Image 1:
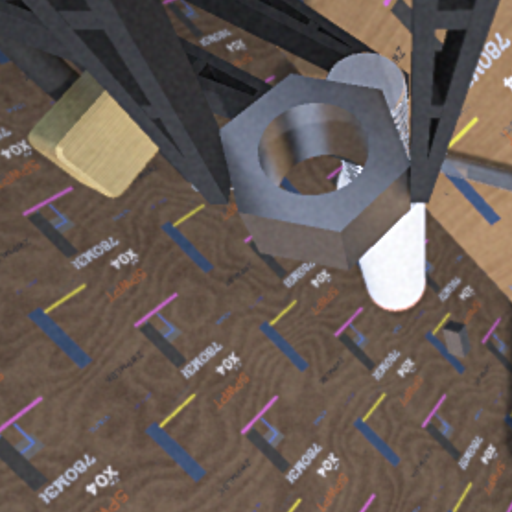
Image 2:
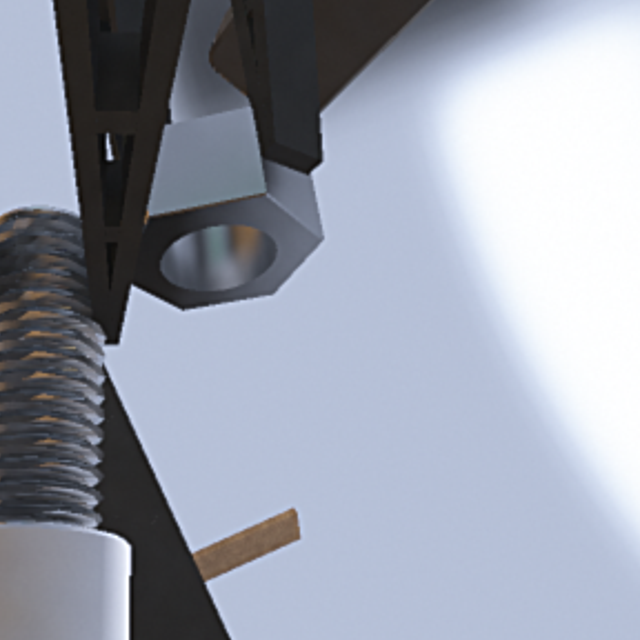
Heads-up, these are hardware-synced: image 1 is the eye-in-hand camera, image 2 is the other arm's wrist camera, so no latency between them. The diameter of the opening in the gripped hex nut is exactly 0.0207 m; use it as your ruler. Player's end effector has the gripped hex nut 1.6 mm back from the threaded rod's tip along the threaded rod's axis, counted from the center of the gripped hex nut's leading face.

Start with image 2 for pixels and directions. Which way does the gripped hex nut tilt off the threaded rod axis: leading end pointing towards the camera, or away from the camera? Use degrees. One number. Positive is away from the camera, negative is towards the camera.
0
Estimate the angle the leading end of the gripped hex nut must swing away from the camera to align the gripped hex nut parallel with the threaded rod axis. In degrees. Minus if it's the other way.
0
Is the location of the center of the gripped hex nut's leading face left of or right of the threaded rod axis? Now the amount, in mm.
29.1 mm right
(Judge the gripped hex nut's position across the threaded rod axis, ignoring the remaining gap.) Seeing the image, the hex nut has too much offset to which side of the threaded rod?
The right
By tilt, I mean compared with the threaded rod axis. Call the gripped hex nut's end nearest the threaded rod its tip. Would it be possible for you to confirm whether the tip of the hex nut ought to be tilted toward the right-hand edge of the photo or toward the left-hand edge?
It ought to be tilted toward the left-hand edge.
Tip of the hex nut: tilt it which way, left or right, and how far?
5° to the left
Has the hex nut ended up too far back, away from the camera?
Yes
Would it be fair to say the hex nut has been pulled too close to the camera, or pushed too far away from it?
pushed
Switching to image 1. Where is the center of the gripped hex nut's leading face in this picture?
[325, 195]
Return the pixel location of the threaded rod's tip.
[364, 84]
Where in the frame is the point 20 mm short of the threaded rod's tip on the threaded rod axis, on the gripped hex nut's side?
[354, 21]
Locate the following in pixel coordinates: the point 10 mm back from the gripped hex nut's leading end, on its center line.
[319, 168]
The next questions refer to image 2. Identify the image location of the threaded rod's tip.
[47, 240]
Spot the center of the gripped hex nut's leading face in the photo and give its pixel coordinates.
[218, 260]
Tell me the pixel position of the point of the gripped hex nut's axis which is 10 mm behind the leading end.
[212, 213]
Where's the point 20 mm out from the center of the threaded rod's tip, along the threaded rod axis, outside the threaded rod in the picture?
[53, 143]
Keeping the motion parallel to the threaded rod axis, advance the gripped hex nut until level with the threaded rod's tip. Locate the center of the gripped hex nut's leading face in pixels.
[219, 268]
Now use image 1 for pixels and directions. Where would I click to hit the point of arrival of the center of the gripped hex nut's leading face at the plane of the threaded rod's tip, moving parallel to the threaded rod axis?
[326, 198]
